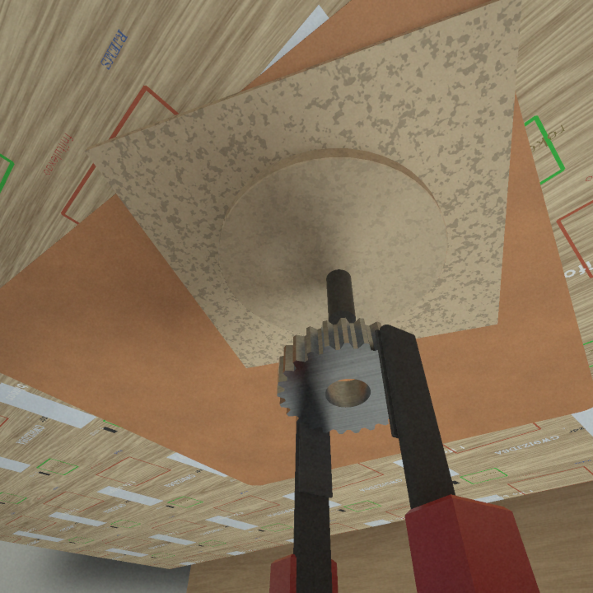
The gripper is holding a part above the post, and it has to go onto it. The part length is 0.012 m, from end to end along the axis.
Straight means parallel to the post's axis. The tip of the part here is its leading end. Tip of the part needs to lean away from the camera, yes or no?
No

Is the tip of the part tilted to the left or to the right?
The tip is tilted to the left.

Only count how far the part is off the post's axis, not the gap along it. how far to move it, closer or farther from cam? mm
farther, 10.4 mm
